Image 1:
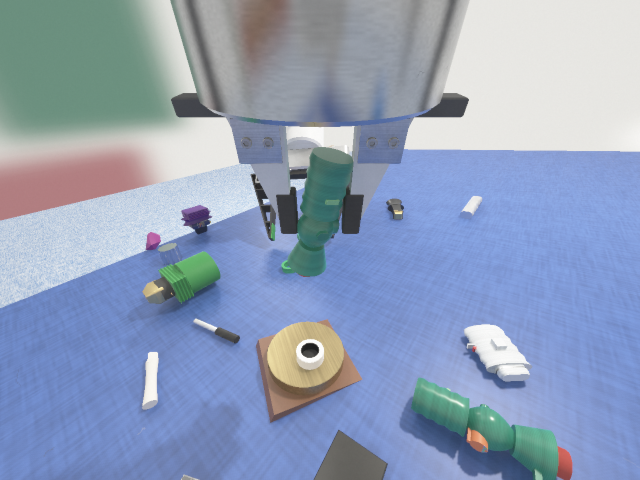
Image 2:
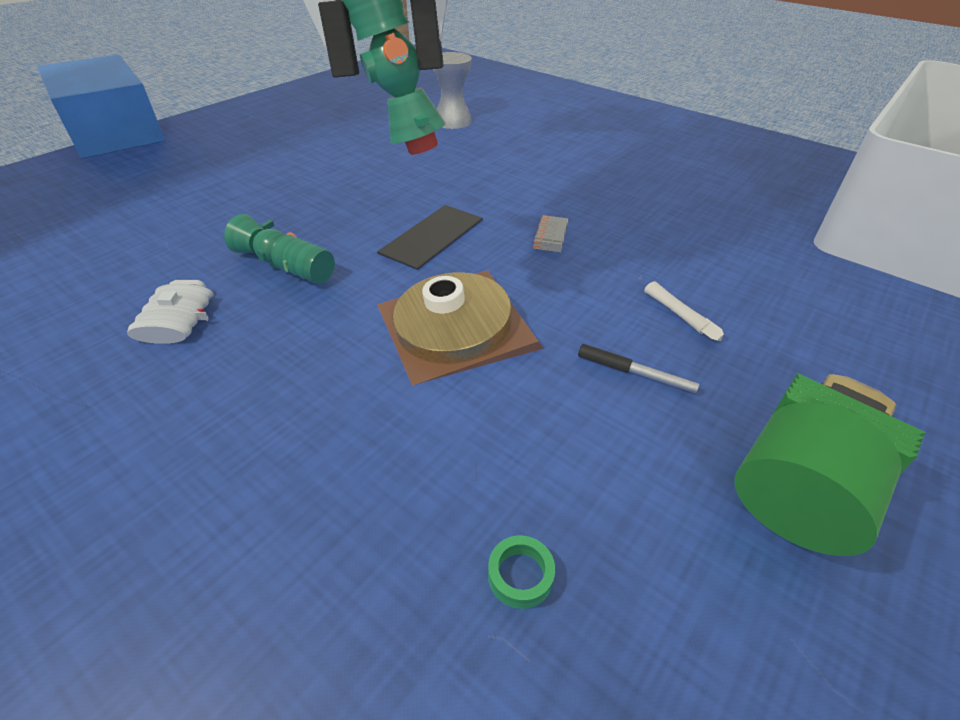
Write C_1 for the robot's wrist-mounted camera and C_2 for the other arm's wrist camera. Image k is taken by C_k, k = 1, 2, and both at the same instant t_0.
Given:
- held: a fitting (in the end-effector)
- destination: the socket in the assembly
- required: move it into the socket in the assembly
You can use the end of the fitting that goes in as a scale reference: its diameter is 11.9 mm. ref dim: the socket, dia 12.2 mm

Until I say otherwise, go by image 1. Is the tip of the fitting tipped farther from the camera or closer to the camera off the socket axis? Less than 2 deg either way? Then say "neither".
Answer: farther
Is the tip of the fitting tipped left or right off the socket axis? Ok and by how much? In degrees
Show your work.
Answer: Tip at (305, 269)
50 mm back along its center line: (324, 191)
If it were straight, that would be at (302, 181)
The difference has a component of 21.2 px right
At about 2.17 px/mm, that's 21.2 / 2.17 = 9.8 mm
Its back end leans asin(9.8 / 50) = 11° that way, so its tip points left
Final answer: 11 deg left
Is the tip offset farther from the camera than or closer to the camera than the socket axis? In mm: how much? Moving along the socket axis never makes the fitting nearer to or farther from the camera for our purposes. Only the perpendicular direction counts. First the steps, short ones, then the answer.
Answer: Image 1: tip at (305, 269), socket at (310, 350)
Image 2: tip at (423, 149), socket at (442, 288)
Let g be the gap along the axis, d the offset away from image 1's camera, and s the offset to the right in image 1
s ≈ -1.6 mm
In image 1 it looks 41.6 mm out along the axis: 0.64 g + 0.77 d + 0.01 s = 41.6
In image 2 it looks 52.9 mm out along the axis: 0.79 g - 0.61 d + 0.05 s = 52.9
Solving: g = 66.3 mm, d = -1.0 mm
Final answer: 1.0 mm closer
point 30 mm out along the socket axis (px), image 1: (309, 316)
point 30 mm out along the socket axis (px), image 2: (433, 232)
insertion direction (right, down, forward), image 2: [0.07, 0.69, 0.72]
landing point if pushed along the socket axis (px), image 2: (446, 286)
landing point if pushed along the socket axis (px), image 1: (307, 351)
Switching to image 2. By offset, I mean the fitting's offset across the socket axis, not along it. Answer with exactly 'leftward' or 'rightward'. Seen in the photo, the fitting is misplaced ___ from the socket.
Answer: rightward
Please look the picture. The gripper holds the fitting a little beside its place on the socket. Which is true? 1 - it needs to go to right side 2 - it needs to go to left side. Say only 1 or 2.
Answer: 2
